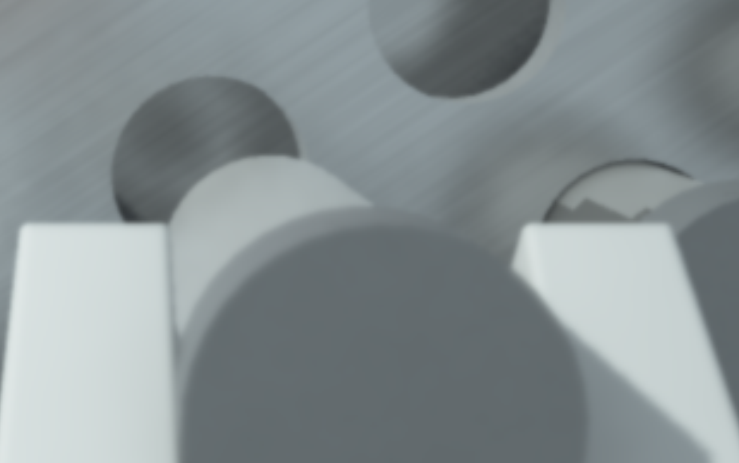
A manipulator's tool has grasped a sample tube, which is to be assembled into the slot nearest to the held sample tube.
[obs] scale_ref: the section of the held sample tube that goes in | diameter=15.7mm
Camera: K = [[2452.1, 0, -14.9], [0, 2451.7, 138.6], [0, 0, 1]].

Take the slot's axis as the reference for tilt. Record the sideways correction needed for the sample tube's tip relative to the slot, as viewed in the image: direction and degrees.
Left, 2°

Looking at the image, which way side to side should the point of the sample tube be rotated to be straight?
Left

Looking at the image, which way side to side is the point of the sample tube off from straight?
Right

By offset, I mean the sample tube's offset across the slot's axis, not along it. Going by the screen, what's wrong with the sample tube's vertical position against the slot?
It's low

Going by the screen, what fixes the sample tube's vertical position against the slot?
Bring it higher

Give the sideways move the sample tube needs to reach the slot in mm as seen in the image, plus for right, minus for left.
-1.9 mm

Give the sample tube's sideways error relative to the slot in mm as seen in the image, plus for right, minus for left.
+1.9 mm

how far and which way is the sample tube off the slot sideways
1.9 mm right
